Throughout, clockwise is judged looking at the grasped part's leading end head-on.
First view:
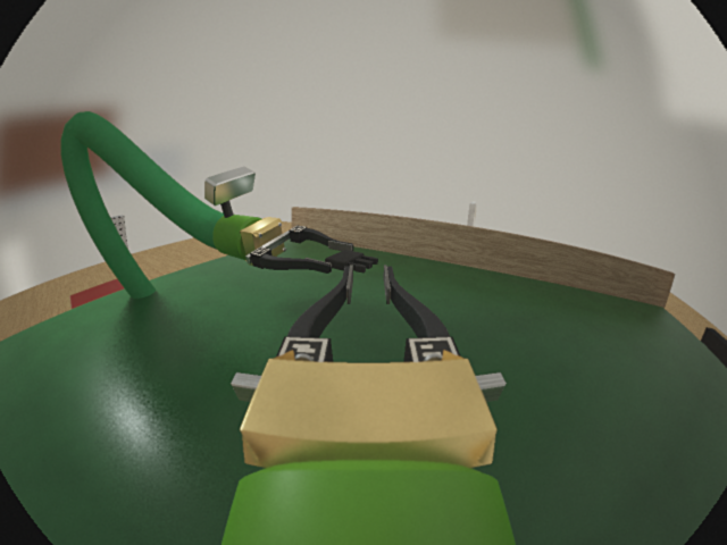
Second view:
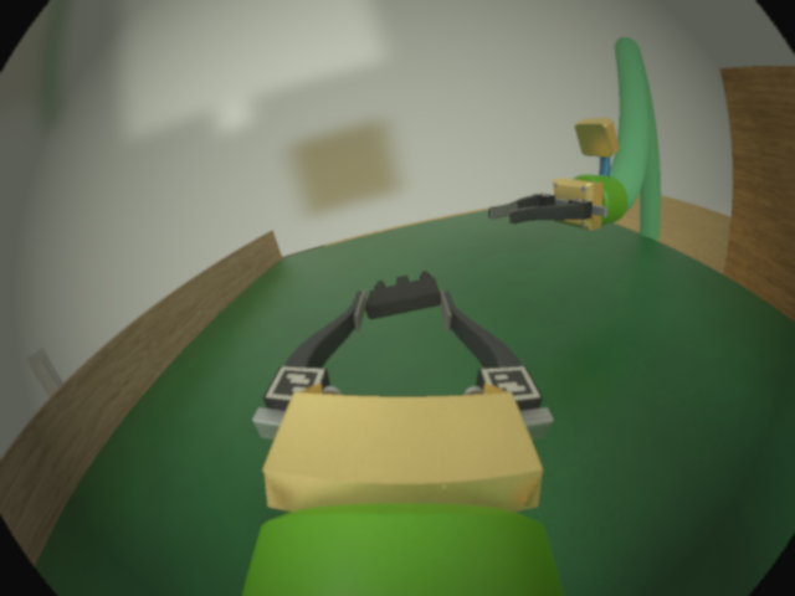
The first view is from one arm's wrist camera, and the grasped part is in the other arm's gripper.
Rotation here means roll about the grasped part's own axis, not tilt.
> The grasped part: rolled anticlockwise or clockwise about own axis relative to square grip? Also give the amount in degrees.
13° clockwise
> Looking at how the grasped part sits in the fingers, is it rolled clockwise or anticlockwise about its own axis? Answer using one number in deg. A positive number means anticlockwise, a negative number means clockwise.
-13
